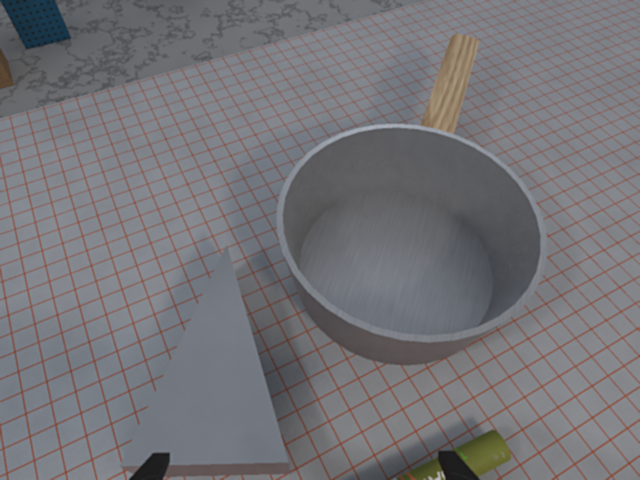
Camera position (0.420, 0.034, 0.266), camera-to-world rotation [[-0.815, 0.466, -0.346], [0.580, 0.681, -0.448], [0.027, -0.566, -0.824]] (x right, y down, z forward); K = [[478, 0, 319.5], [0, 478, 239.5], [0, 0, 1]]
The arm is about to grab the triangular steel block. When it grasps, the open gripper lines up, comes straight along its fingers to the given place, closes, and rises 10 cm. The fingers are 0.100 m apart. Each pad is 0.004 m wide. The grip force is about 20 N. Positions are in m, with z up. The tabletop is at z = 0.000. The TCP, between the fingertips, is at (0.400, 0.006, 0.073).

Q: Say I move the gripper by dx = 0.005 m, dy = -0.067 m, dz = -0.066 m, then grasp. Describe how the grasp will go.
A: It slips out of the fingers as they lift.

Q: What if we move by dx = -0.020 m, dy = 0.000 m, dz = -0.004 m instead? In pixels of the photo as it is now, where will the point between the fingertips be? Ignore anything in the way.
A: (347, 425)

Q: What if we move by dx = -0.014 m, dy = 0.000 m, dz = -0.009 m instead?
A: (334, 437)

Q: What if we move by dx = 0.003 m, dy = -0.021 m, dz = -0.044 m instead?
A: (273, 439)
